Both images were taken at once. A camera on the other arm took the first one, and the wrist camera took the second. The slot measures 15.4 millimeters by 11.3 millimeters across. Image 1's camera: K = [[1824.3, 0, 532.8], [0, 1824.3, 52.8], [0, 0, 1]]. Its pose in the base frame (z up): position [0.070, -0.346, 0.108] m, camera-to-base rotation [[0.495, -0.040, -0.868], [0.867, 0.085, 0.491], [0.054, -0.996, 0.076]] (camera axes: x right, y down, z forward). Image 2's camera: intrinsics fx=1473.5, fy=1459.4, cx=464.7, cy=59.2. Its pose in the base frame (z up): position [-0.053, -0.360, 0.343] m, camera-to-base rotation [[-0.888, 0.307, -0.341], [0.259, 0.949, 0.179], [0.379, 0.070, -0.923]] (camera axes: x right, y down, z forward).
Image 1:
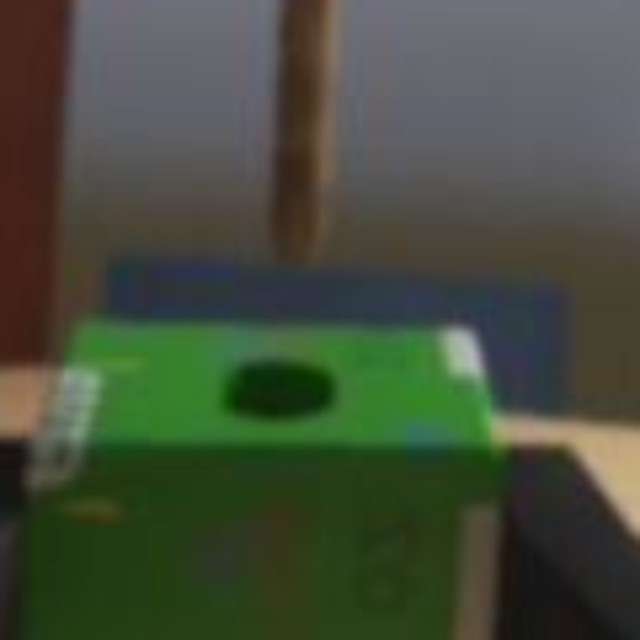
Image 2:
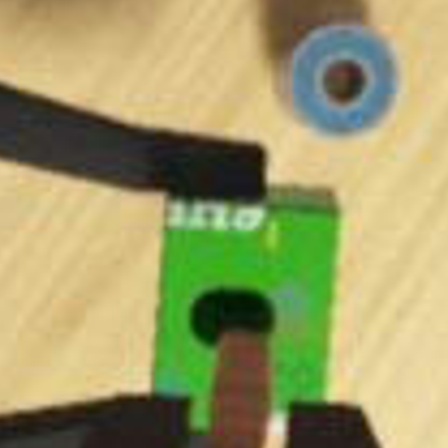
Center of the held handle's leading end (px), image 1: (295, 261)
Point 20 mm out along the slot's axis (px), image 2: (228, 343)

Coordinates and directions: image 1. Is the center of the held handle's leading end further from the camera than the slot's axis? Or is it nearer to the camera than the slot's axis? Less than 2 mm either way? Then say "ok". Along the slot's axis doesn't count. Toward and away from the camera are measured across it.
Further
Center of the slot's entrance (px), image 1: (275, 389)
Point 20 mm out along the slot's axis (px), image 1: (284, 183)
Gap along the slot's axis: 11.7 mm
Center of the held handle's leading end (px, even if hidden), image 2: (245, 341)
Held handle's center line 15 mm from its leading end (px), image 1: (302, 106)
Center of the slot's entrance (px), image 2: (232, 318)
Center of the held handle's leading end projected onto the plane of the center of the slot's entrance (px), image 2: (247, 327)
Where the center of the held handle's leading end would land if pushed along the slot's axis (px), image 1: (290, 379)
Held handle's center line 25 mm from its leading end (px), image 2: (242, 377)

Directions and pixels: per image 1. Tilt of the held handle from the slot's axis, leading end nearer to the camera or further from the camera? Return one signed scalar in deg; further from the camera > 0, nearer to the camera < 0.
0
